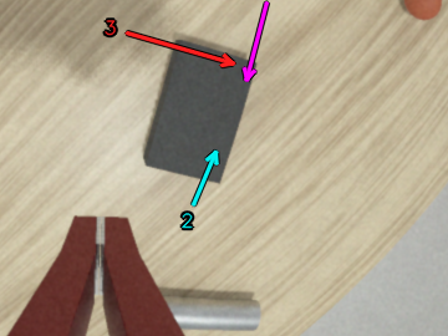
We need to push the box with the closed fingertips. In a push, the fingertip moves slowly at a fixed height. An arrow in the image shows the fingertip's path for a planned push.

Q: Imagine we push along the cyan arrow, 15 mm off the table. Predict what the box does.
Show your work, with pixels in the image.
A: The push goes from [193, 204] to [215, 152].
In the image, it goes mostly up.
The center of mass is at [198, 111].
The push's line passes right of the center of mass.
Pushing up, right of the center of mass, turns it counterclockwise.
Answer: It slides, and turns counterclockwise by about 15° (seen from above).
